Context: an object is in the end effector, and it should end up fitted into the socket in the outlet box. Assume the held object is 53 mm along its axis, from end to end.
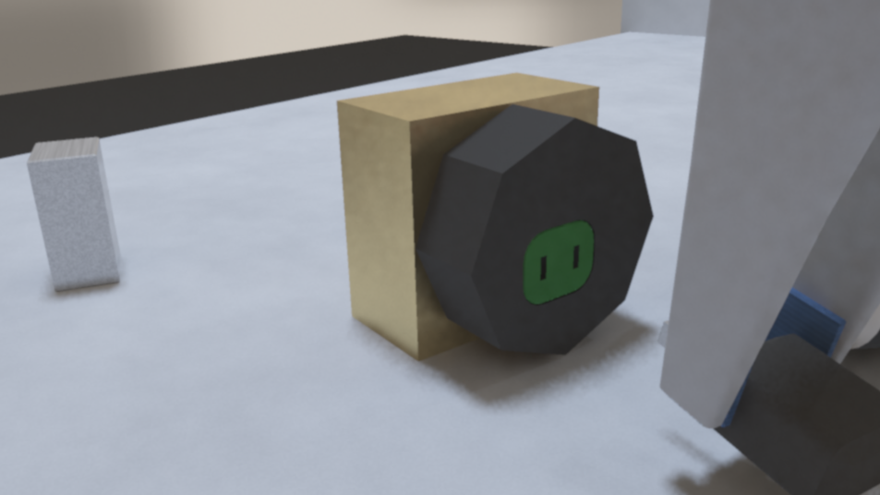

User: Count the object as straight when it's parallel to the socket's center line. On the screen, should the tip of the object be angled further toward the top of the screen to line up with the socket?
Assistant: No
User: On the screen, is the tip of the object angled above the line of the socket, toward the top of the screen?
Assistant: Yes
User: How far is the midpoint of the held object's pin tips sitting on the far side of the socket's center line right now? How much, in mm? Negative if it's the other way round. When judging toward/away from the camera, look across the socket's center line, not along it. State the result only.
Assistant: 4.9
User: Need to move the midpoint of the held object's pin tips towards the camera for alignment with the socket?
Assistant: yes
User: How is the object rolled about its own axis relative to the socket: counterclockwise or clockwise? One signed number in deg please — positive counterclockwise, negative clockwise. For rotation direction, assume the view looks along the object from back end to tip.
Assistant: -1
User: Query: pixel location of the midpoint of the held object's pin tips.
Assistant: (680, 324)
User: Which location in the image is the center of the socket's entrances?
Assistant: (560, 262)
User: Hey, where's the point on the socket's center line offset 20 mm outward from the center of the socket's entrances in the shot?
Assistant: (614, 285)
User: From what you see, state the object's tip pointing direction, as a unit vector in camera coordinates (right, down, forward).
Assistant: [-0.50, -0.48, 0.72]
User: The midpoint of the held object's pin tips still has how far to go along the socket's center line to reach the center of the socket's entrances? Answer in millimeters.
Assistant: 39.2 mm
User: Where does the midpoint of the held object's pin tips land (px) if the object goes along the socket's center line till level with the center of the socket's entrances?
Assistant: (566, 275)
